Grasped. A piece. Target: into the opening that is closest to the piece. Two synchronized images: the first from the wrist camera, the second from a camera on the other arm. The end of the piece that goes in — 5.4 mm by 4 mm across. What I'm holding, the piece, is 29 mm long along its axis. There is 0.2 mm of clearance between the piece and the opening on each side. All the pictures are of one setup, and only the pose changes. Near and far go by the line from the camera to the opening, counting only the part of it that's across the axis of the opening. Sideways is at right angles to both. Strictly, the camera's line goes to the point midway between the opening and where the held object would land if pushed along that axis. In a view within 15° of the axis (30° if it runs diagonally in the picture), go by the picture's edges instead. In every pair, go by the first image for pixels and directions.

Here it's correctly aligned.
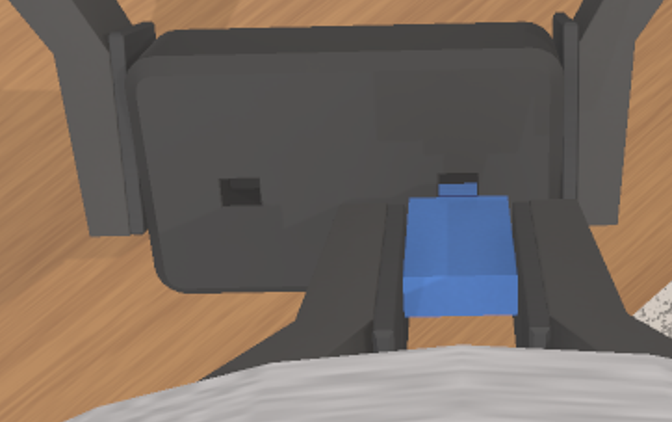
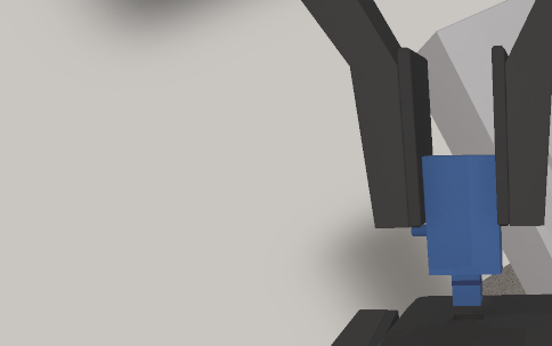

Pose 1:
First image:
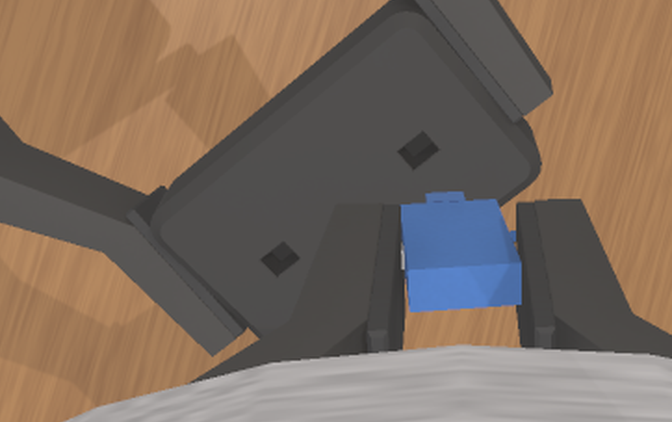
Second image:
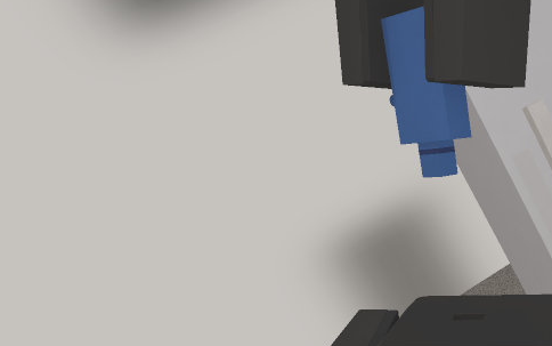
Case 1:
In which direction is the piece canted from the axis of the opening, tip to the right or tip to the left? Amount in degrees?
left, 4°

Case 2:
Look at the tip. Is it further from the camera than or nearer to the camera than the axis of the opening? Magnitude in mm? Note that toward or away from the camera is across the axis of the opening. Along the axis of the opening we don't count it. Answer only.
nearer, 2.0 mm

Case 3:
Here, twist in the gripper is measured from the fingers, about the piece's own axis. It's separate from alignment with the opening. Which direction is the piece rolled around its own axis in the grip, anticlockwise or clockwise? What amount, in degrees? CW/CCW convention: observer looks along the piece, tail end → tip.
0°
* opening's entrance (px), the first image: (418, 151)
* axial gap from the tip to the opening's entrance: 27.5 mm

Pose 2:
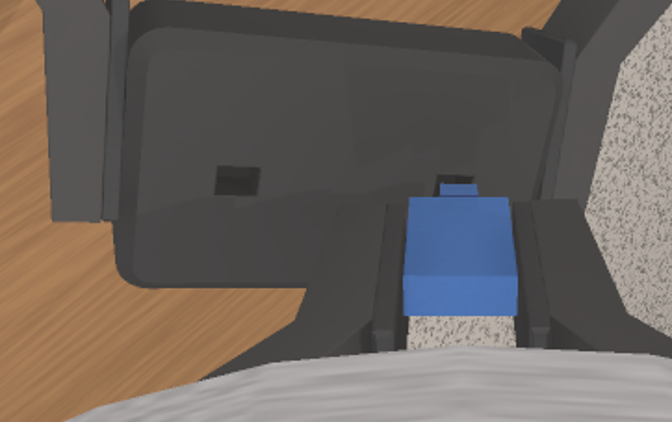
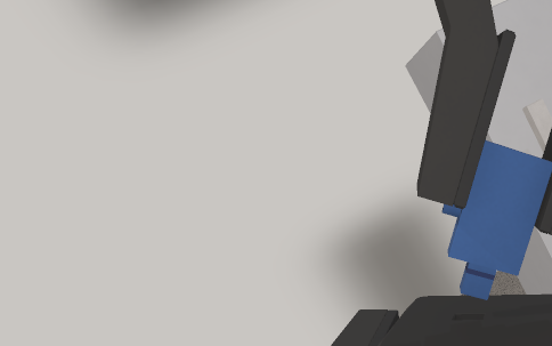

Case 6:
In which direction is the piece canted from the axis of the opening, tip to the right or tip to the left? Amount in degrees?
right, 14°

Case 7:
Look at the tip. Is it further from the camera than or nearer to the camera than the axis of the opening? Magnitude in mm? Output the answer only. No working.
nearer, 1.8 mm

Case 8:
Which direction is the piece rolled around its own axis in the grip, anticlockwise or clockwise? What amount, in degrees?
clockwise, 2°
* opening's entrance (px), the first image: (453, 189)
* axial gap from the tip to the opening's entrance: 4.9 mm

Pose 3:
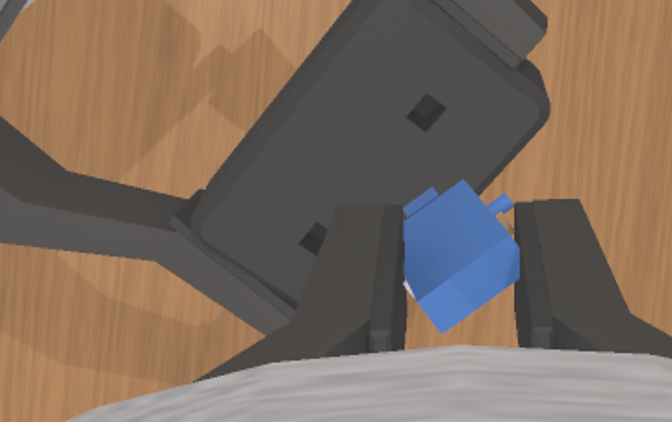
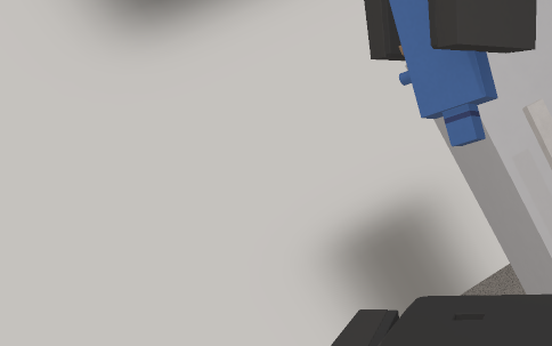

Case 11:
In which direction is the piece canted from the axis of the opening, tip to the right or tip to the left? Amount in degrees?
left, 13°

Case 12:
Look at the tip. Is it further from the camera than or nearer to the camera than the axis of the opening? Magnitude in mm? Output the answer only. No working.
further, 1.7 mm

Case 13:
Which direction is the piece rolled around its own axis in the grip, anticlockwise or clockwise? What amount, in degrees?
anticlockwise, 32°
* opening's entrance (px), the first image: (426, 113)
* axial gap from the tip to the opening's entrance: 33.5 mm

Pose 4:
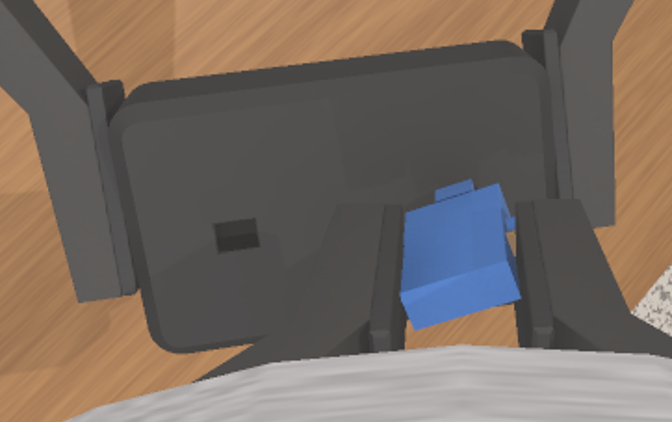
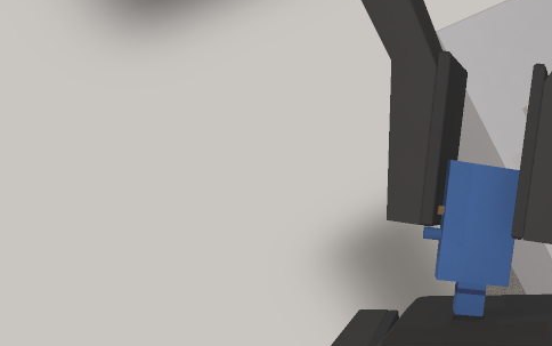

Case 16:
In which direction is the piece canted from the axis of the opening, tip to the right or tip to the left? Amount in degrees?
right, 10°

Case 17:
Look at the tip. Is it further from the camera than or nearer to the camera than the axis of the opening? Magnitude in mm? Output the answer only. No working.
nearer, 1.8 mm

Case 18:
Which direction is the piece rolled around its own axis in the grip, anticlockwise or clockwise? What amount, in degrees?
anticlockwise, 18°
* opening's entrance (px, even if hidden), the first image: (457, 205)
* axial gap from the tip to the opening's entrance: 1.2 mm
